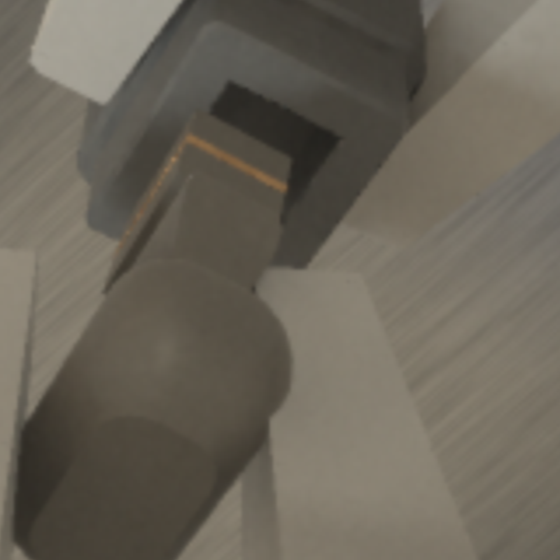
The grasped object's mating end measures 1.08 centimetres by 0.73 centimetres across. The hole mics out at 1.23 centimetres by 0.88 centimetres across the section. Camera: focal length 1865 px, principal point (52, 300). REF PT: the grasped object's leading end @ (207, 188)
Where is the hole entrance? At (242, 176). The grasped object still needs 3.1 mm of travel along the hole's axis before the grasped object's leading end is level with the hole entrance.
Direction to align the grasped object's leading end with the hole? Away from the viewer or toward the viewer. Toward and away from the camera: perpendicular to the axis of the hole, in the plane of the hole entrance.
Away
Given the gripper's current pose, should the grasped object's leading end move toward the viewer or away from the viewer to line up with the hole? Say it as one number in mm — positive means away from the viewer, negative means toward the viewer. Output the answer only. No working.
0.8
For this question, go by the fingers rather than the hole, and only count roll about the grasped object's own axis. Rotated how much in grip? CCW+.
-23°
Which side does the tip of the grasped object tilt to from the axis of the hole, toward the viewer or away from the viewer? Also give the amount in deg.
2° away
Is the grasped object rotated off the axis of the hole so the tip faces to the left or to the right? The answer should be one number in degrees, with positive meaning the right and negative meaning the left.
5
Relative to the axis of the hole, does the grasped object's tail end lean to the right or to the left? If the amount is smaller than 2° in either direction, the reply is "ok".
Left
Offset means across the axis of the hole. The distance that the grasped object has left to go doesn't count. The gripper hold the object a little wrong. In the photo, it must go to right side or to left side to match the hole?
Right side
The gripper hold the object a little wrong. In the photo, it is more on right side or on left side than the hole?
Left side
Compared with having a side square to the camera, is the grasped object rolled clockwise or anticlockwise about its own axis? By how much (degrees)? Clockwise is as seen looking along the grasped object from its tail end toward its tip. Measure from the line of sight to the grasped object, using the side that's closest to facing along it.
15° clockwise
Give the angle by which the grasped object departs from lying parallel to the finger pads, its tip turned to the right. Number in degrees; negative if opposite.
8
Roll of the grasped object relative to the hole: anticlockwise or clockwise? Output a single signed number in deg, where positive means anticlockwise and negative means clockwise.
1
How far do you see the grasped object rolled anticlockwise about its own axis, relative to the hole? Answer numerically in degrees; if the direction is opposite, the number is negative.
1
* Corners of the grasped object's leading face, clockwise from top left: (198, 108), (288, 156), (216, 264), (130, 218)
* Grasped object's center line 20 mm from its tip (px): (162, 353)
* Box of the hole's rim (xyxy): [146, 83, 342, 264]
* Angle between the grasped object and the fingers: 9°
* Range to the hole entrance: 13.3 cm
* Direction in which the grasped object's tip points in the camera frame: [0.20, -0.55, 0.81]
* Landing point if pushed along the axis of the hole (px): (210, 164)
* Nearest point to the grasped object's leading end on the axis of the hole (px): (240, 200)
